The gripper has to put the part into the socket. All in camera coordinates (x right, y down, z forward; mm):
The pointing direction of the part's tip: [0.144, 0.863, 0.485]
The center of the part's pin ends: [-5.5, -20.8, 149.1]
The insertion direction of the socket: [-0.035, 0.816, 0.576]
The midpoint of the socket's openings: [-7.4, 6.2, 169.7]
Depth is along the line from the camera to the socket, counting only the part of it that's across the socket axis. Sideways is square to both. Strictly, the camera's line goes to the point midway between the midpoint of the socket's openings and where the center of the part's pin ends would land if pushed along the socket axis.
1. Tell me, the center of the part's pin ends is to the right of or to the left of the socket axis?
right

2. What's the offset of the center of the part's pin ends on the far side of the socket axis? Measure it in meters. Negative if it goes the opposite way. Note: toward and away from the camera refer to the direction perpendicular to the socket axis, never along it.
-0.0013

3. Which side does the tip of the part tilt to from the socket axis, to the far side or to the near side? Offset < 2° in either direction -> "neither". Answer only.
near side

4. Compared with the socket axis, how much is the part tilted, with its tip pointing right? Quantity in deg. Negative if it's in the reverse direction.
10
